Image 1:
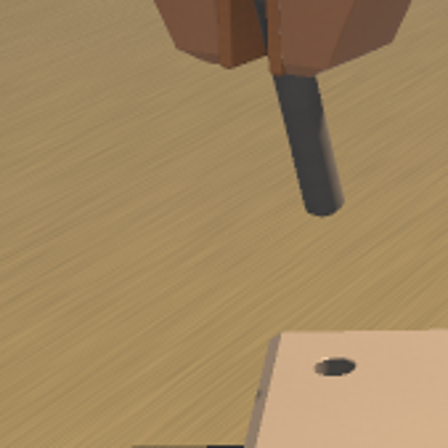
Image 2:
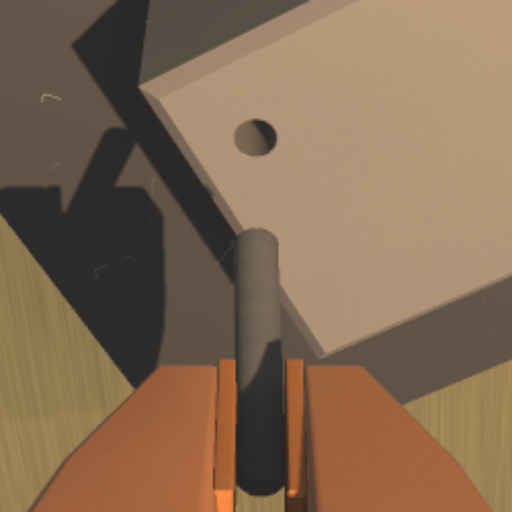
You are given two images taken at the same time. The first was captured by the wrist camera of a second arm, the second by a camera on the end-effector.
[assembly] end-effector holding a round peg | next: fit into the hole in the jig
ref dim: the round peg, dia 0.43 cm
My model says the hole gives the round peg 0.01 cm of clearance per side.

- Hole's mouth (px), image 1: (334, 366)
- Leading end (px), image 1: (325, 207)
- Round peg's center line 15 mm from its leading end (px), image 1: (297, 90)
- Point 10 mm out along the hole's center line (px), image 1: (331, 281)
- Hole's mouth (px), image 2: (255, 139)
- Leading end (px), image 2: (255, 238)
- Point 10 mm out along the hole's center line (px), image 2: (255, 187)
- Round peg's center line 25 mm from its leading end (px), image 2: (261, 463)
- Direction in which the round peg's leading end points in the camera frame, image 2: [-0.03, -0.78, 0.62]
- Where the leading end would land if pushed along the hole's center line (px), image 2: (254, 143)
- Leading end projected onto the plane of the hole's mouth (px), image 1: (331, 368)

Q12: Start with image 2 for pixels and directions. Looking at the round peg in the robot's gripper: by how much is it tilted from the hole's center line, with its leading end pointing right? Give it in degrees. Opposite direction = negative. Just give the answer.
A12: -1

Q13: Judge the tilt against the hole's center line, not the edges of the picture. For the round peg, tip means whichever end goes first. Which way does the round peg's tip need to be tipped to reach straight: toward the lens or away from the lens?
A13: Away from the lens, by 18°.

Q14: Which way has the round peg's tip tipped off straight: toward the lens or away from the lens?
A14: Toward the lens, by 18°.

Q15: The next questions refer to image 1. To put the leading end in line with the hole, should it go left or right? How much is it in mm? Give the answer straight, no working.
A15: Right, 0.3 mm
